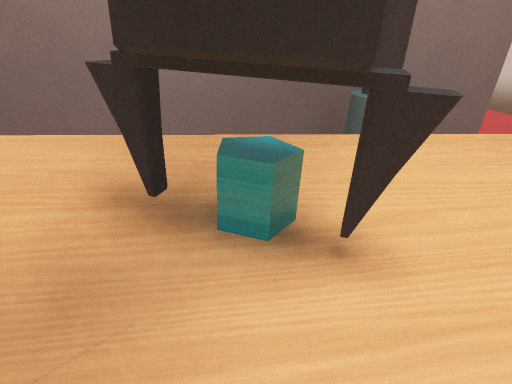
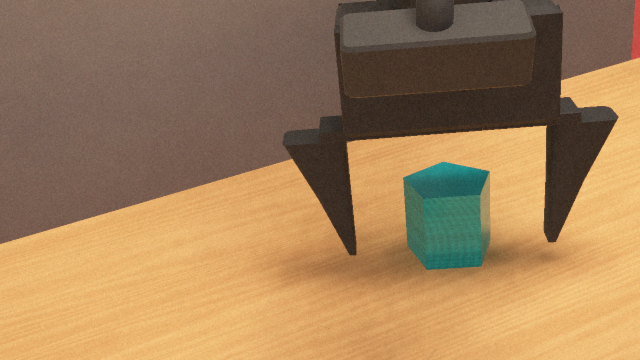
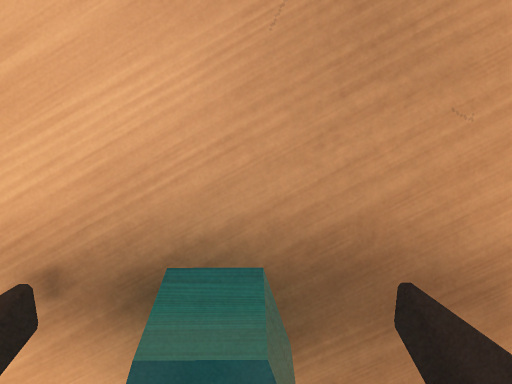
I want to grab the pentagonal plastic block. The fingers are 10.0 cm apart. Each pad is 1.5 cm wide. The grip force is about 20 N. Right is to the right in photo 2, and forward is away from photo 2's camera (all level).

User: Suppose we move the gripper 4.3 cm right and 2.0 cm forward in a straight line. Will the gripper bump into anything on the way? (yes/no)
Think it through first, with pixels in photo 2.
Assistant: Path of the gripper's tip: (450, 243) to (523, 218)
Height above the table: 1.2 cm to 1.2 cm
After 3.2 cm, a finger hits the pentagonal plastic block at (406, 225).
Answer: yes
